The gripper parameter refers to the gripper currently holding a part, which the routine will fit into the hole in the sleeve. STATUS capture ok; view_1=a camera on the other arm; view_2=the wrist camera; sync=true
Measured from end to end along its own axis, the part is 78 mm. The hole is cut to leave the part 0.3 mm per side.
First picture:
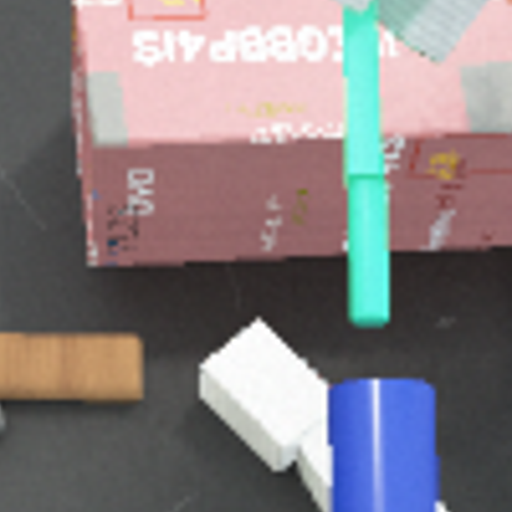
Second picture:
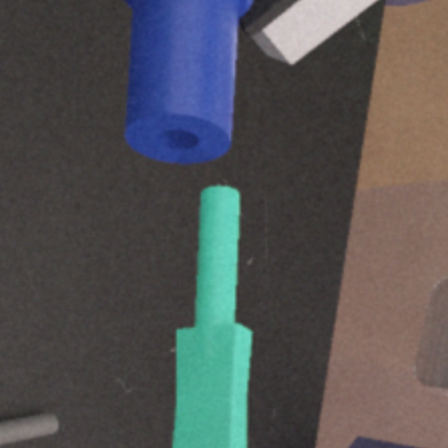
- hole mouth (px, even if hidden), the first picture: [381, 391]
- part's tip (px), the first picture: [371, 320]
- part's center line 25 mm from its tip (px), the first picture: [362, 80]
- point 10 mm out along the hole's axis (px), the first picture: [378, 296]
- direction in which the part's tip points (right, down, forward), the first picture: [0.04, 0.99, -0.12]
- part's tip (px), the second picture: [220, 193]
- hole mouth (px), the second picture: [177, 139]
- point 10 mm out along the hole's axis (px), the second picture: [172, 236]
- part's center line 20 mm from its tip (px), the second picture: [211, 391]
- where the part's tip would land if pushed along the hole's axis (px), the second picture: [223, 134]
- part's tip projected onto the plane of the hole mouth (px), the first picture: [372, 379]
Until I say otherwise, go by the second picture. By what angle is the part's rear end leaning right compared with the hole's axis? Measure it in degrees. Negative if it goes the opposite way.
1
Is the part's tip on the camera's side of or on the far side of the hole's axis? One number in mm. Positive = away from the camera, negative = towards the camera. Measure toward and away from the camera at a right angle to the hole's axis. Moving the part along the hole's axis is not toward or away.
-1.9
